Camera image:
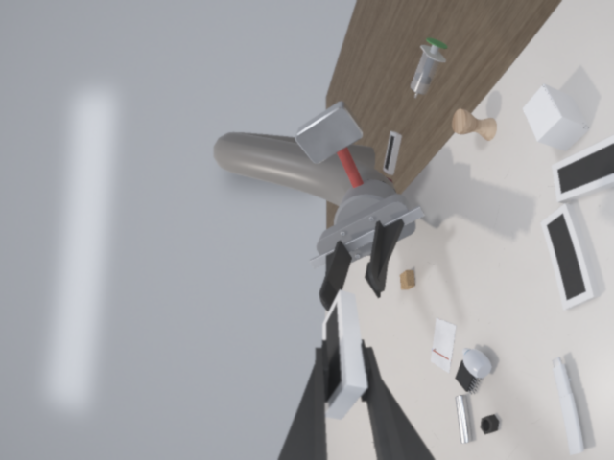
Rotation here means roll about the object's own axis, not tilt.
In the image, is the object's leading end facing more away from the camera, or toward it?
Away
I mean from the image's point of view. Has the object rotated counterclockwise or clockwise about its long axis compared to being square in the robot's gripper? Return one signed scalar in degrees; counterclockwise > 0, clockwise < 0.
-19
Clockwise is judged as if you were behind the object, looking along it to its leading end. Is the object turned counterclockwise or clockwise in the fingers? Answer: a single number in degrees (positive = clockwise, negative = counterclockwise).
19
